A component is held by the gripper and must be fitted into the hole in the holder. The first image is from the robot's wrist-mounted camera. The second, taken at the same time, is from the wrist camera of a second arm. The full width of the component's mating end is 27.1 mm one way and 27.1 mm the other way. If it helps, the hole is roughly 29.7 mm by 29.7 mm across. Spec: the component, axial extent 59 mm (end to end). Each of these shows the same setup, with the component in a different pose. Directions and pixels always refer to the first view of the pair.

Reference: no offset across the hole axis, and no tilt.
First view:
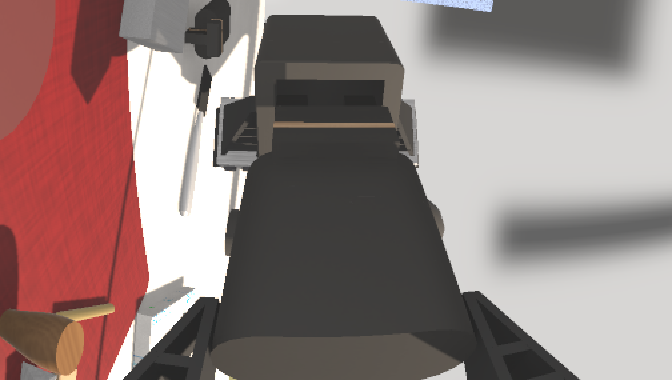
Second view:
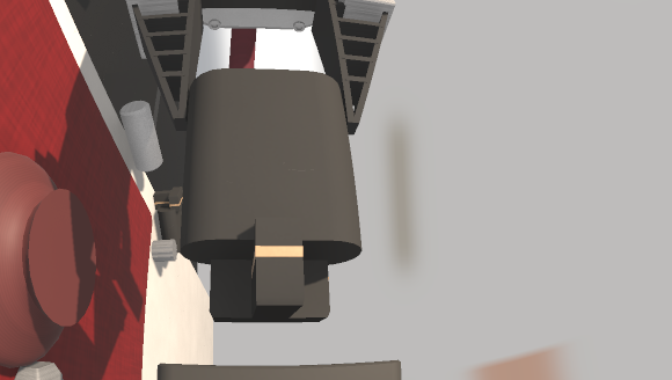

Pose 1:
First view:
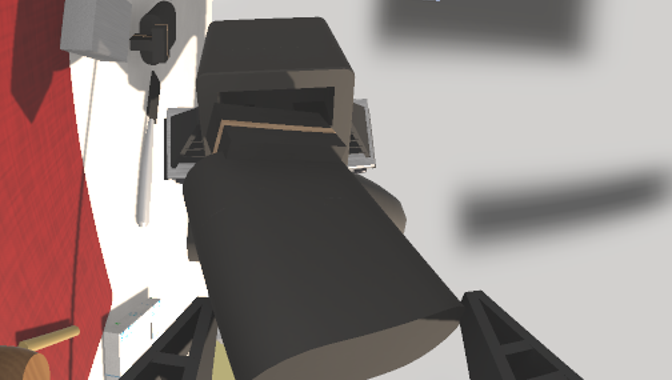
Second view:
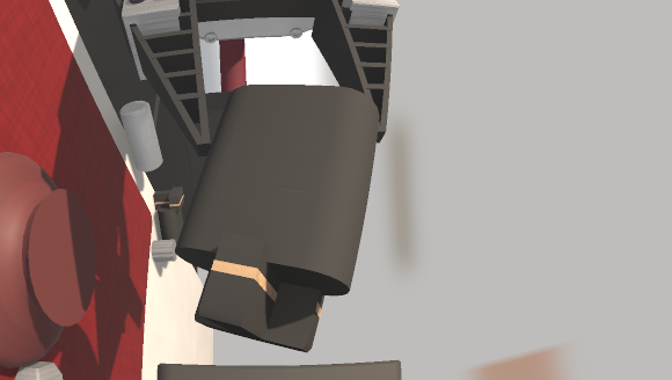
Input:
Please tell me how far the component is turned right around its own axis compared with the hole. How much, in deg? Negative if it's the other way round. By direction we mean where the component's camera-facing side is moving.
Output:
18
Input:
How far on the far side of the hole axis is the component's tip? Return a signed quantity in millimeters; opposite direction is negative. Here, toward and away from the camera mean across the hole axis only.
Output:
-1.3
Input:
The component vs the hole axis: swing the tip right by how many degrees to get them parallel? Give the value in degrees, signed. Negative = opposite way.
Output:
16
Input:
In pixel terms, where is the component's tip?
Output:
(252, 152)
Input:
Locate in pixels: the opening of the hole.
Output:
(277, 138)

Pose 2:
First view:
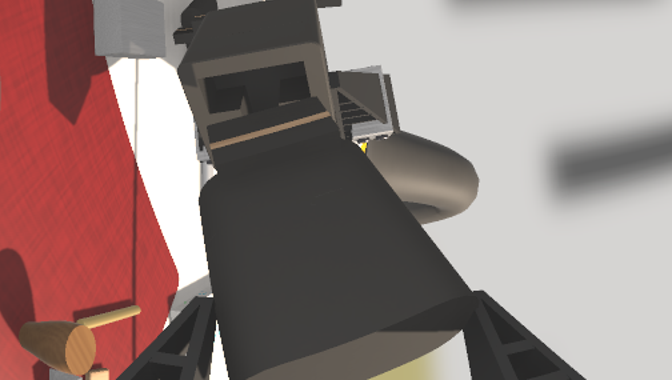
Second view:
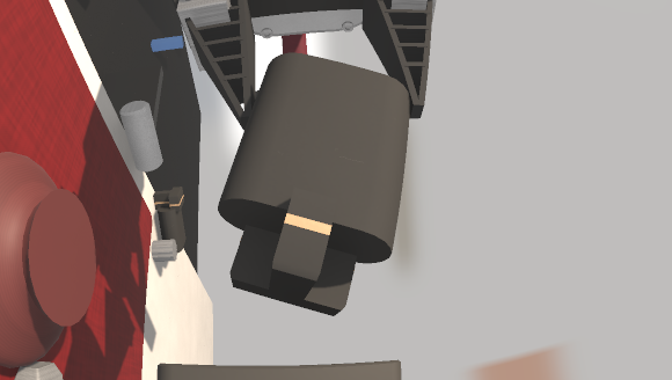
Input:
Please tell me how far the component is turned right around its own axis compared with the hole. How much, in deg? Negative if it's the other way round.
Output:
3
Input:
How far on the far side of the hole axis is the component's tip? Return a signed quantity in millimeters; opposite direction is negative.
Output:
0.4
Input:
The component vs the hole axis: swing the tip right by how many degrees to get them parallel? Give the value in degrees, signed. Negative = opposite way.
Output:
16
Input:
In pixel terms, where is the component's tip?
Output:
(270, 152)
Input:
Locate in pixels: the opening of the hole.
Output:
(261, 115)

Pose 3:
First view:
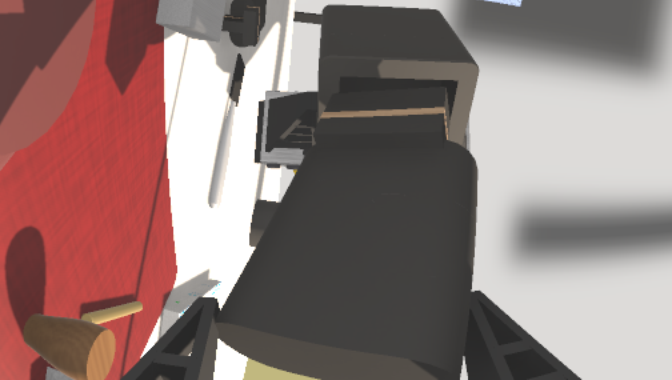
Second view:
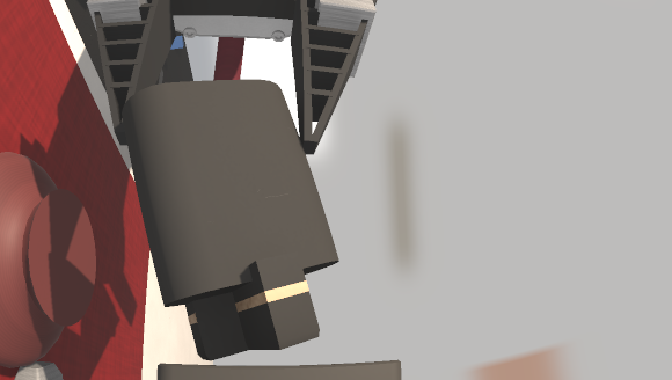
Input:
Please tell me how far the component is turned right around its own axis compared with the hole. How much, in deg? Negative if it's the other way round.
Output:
-16
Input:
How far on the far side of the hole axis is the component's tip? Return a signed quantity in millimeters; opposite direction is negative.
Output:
-1.8
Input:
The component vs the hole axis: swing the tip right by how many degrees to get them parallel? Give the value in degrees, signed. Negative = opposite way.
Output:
-17
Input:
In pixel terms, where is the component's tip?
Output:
(397, 132)
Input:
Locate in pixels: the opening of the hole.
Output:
(393, 129)

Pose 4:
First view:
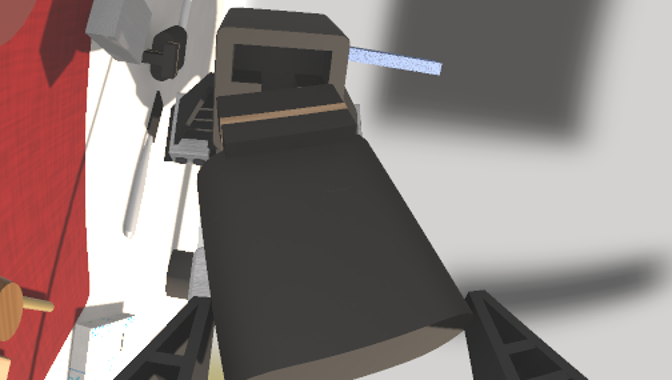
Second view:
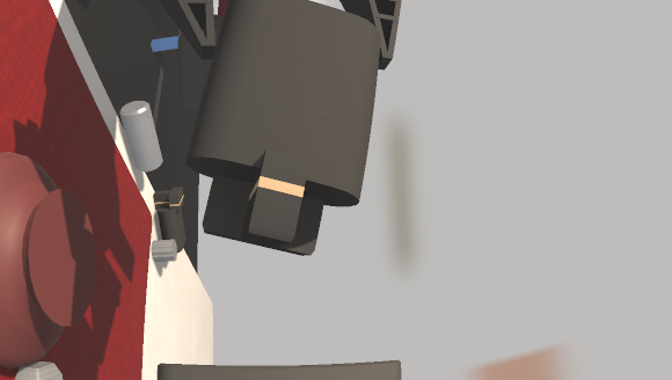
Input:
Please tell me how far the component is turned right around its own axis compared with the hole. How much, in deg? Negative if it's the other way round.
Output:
-6
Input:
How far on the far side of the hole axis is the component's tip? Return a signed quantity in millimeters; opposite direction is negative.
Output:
0.2
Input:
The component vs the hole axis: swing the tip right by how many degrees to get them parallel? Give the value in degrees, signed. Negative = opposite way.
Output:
9
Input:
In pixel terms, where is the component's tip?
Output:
(273, 132)
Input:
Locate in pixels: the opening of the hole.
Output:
(279, 94)
